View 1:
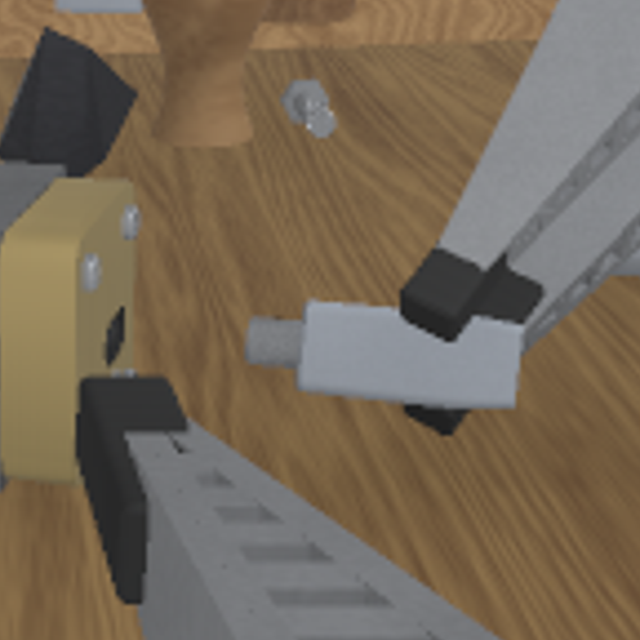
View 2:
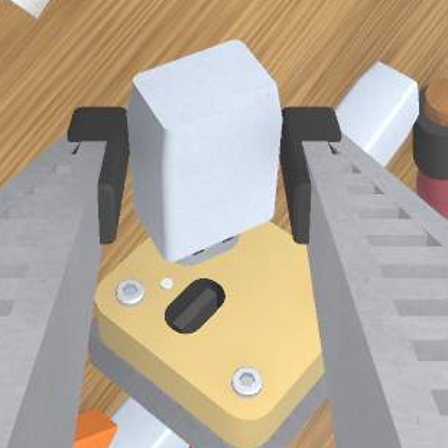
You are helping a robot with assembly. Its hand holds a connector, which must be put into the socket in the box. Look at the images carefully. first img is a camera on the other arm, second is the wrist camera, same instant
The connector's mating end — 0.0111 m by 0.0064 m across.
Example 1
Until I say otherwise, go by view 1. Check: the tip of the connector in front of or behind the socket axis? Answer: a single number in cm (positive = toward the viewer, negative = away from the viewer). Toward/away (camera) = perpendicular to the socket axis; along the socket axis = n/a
0.07
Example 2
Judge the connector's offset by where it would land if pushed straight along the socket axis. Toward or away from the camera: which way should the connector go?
Away from the camera
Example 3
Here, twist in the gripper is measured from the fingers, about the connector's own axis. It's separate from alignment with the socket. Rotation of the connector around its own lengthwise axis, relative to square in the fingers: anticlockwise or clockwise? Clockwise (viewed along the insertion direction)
Anticlockwise
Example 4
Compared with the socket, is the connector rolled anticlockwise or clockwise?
Clockwise
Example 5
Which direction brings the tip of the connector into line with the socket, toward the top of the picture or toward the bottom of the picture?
Down
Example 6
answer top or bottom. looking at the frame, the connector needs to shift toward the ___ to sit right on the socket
bottom
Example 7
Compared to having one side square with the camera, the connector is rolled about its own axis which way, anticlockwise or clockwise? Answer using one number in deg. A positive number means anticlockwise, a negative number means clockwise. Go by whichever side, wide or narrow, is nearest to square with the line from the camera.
0.5
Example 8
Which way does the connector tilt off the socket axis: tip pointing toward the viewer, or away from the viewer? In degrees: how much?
0.5 deg away
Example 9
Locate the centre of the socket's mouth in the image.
(115, 336)
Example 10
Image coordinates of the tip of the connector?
(252, 340)
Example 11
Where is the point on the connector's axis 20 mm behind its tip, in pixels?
(406, 355)
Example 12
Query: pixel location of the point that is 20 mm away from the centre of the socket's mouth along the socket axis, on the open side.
(259, 351)
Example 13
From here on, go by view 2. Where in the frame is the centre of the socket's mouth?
(195, 305)
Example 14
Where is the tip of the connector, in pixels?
(202, 242)
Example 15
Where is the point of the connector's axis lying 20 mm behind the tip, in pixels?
(203, 155)
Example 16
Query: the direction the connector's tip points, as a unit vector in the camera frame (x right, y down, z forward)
[-0.01, 0.69, 0.73]
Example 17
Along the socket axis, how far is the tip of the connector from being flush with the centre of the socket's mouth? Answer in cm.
1.90 cm
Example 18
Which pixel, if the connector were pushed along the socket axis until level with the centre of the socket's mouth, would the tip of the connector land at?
(202, 310)
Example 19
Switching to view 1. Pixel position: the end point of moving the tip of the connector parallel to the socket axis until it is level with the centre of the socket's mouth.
(115, 326)
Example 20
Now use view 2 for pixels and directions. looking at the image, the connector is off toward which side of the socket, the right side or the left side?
the right side
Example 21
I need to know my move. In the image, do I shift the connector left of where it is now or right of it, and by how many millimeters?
Left of it, 1.3 mm
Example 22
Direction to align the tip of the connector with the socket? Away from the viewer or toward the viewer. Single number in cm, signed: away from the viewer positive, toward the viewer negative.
0.09
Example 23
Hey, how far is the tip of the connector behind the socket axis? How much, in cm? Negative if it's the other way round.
-0.09
